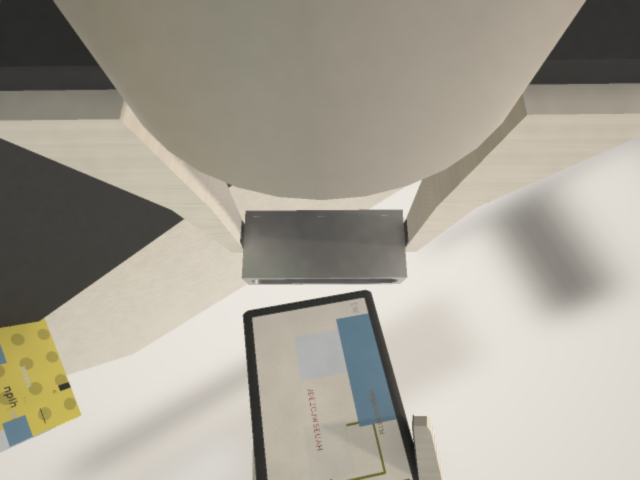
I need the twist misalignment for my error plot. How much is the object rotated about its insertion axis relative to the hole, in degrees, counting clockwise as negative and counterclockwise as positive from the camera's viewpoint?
-2°
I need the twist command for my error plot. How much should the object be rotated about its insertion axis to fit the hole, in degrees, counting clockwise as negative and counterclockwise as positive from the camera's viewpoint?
2°
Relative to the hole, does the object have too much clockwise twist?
Yes.
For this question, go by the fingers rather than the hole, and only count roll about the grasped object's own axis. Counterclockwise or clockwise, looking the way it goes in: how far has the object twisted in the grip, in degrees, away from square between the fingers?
clockwise, 16 degrees
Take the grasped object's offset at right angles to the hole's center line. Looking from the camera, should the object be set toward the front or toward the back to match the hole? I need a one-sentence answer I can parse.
It should be set toward the front.
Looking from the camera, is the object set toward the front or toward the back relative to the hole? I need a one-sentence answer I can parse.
It is set toward the back.
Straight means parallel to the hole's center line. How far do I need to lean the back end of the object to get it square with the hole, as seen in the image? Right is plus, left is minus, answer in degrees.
-10°
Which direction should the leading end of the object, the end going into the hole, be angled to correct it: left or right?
right
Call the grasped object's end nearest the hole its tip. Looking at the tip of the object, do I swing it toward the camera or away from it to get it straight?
Toward
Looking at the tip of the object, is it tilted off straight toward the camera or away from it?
Away
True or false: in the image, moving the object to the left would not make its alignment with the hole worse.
False
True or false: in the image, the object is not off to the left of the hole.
False
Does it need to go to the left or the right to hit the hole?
right
